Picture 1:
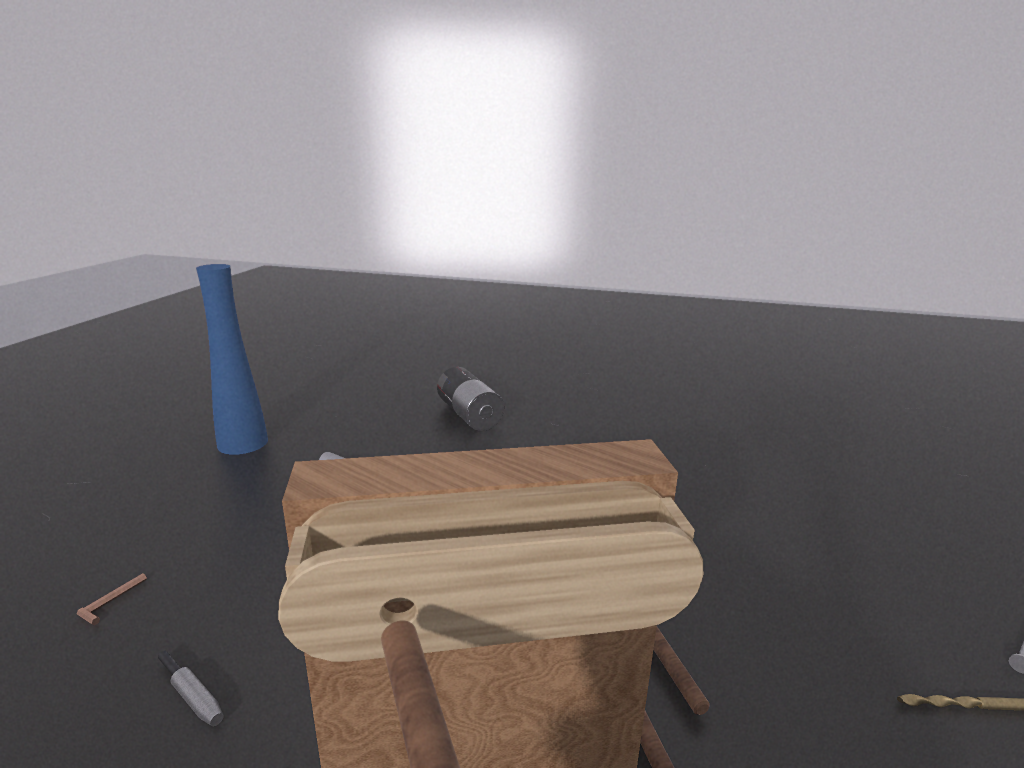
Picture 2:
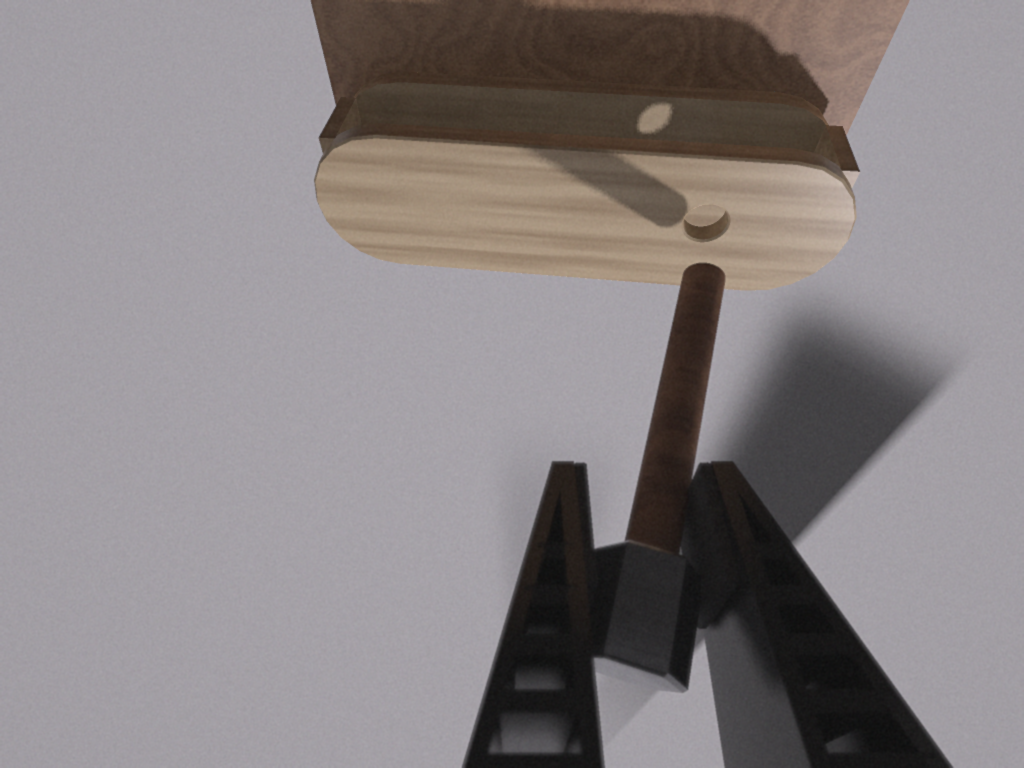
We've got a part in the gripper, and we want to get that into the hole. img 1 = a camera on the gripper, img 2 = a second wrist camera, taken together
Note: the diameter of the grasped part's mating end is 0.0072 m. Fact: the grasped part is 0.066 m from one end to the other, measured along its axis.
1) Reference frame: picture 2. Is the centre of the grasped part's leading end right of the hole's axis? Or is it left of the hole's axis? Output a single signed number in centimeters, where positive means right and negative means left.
-0.11
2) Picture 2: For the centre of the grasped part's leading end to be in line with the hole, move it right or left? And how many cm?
Right, 0.11 cm
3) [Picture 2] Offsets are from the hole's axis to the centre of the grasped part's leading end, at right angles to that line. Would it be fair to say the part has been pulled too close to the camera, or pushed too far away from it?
pushed
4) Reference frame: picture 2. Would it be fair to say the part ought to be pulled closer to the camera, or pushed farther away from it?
pulled
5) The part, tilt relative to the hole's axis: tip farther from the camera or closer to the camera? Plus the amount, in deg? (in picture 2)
Closer, 1.3°
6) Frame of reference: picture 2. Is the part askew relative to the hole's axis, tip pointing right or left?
Right
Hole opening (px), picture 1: [398, 612]
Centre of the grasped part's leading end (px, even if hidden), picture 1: [398, 632]
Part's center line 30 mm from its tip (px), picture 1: [430, 752]
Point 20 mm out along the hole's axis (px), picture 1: [398, 687]
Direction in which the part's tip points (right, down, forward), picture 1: [-0.35, -0.28, 0.90]
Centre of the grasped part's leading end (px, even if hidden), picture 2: [704, 273]
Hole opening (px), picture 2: [705, 223]
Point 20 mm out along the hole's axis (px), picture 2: [714, 303]
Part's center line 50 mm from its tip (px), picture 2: [652, 544]
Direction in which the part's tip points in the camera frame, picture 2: [0.30, -0.81, 0.50]
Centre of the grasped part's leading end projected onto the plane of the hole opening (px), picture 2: [700, 238]
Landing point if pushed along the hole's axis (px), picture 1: [398, 600]
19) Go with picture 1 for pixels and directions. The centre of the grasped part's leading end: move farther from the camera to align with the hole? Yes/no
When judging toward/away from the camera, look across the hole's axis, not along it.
Yes
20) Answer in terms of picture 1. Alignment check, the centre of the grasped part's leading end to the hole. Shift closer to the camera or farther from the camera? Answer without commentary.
Farther
